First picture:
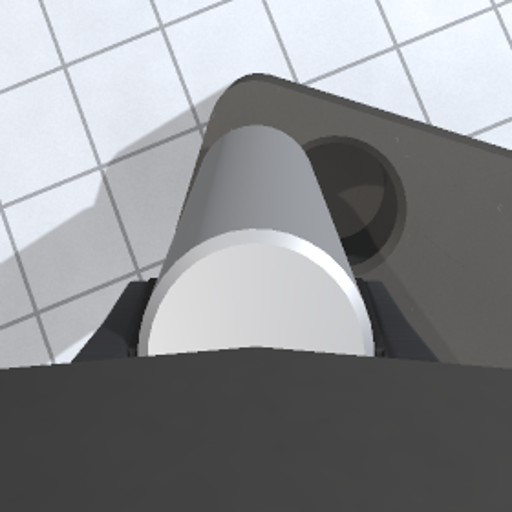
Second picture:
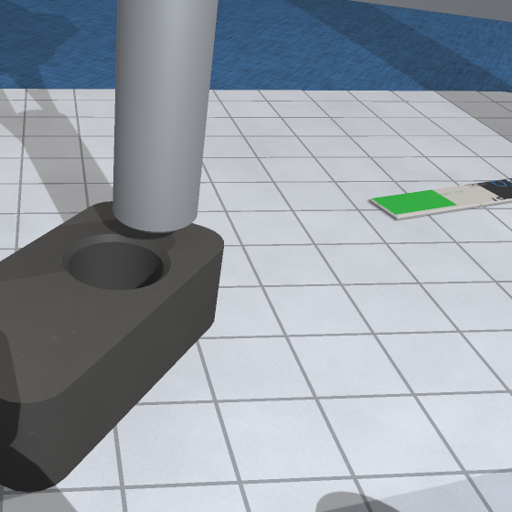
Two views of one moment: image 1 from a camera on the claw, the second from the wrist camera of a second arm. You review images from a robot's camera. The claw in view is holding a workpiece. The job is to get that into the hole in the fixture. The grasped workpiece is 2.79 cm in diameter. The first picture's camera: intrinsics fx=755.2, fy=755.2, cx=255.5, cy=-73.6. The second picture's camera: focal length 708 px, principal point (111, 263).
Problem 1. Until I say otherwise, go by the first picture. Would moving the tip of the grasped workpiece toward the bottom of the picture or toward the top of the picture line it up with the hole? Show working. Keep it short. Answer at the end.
Leading end at (255, 183), hole at (337, 206)
Gap along the axis ≈ 8.0 mm
Pushed straight in, it lands at (257, 177)
Its miss has a component of 28.6 px toward the top of the picture
Scale that way ≈ 4.15 px/mm
Offset = 28.6 / 4.15 = 6.9 mm
Answer: Down
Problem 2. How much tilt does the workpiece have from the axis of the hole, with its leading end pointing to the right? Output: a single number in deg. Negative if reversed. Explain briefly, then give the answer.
Leading end at (255, 183)
50 mm back along its center line: (255, 245)
If it were straight, that would be at (245, 244)
The difference has a component of 10.0 px to the right
At about 5.73 px/mm, that's 10.0 / 5.73 = 1.7 mm
Its rear end leans asin(1.7 / 50) = 2° that way, so its leading end points to the left
Answer: -2
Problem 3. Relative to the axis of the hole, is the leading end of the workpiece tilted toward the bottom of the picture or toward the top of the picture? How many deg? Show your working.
Leading end at (255, 183)
50 mm back along its center line: (255, 245)
If it were straight, that would be at (245, 244)
The difference has a component of 0.6 px toward the bottom of the picture
At about 5.99 px/mm, that's 0.6 / 5.99 = 0.1 mm
Its rear end leans asin(0.1 / 50) = 0° that way
Answer: 0°
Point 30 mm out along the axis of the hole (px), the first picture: (347, 240)
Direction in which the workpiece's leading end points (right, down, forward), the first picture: [0.00, 0.12, 0.99]
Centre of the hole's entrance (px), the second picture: (116, 260)
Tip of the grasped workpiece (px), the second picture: (154, 213)
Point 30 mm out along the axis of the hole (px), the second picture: (120, 172)
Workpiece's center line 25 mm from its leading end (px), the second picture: (158, 143)
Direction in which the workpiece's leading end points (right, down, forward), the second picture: [-0.02, 0.84, 0.55]
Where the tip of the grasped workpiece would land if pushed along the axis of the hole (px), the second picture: (153, 234)
